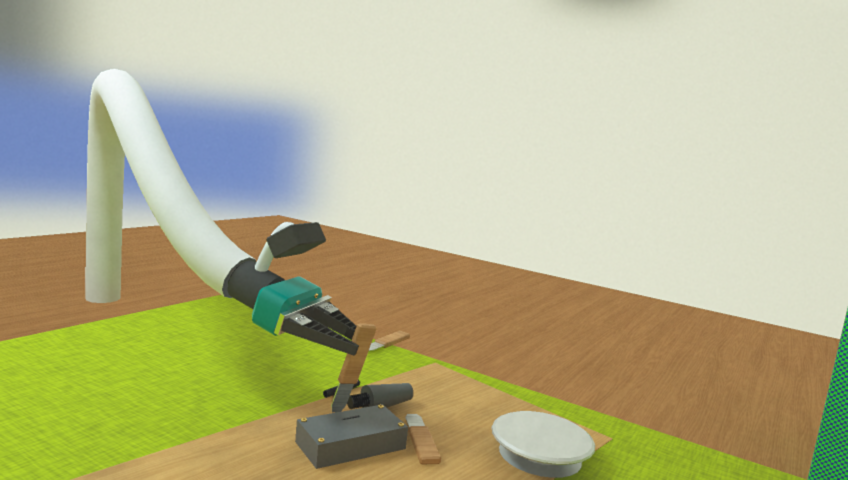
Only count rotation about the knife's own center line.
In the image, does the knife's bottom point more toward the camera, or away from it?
away
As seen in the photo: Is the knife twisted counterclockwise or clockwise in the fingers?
clockwise
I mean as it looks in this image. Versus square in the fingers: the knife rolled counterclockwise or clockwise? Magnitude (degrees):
30 degrees clockwise
